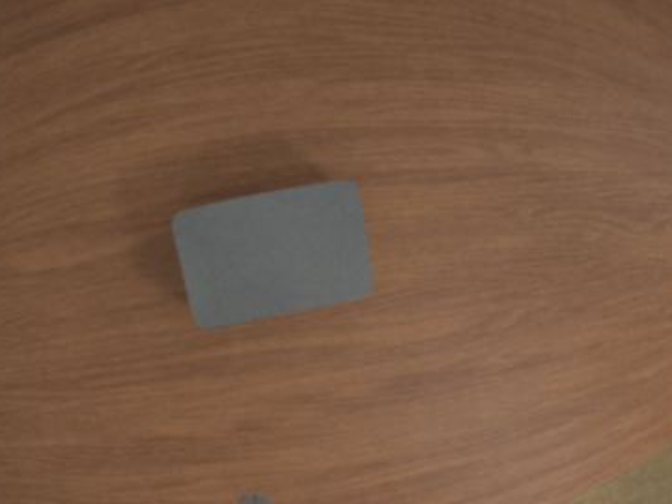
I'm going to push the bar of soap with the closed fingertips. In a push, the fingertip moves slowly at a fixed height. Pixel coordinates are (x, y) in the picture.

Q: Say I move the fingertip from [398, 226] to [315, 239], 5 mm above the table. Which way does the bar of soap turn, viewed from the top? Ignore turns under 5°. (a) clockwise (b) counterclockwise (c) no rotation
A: c
